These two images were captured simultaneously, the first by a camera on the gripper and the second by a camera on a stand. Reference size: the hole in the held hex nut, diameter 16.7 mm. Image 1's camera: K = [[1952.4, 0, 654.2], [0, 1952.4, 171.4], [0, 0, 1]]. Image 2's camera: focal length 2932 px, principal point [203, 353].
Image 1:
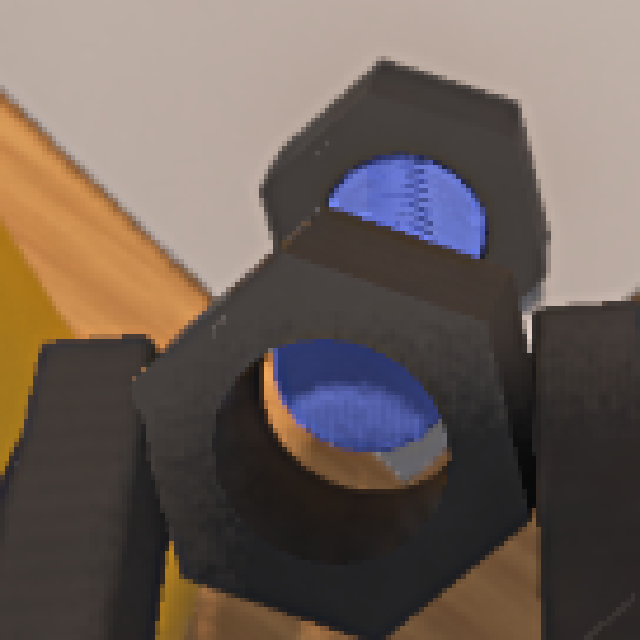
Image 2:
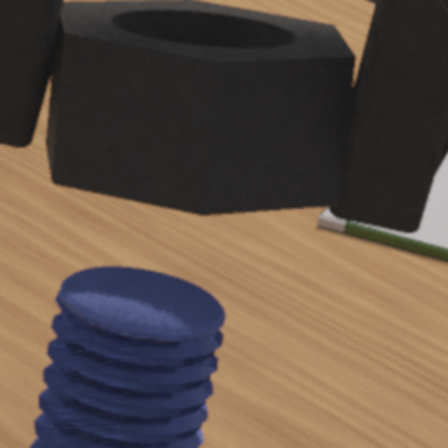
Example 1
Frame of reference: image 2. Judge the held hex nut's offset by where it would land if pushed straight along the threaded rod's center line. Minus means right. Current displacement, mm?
-2.0 mm
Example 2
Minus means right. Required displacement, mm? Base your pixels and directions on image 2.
2.0 mm
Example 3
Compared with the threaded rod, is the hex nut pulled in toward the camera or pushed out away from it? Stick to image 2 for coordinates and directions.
Pushed out
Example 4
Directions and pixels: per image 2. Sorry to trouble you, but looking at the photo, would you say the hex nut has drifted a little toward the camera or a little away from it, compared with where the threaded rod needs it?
away
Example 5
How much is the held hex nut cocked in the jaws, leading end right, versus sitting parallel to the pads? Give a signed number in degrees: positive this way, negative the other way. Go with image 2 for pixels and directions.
+6
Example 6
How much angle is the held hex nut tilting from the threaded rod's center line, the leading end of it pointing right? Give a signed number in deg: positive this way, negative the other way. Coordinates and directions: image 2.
+5
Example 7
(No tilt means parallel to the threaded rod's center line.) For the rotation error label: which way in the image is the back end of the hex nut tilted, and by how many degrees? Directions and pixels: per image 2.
Left, 5°
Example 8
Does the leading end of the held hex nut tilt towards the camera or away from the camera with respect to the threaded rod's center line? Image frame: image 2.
Towards
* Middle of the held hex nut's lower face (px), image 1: [370, 388]
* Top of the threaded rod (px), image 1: [365, 369]
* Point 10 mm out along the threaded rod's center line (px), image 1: [350, 421]
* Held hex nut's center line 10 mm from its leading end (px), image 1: [341, 434]
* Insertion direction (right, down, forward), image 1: [-0.03, -0.31, 0.95]
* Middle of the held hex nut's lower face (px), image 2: [188, 176]
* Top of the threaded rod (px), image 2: [143, 296]
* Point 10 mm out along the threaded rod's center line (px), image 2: [163, 194]
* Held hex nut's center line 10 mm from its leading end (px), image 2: [199, 68]
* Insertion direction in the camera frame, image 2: [-0.18, 0.91, 0.37]
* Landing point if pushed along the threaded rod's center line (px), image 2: [167, 288]
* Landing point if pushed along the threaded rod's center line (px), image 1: [385, 332]
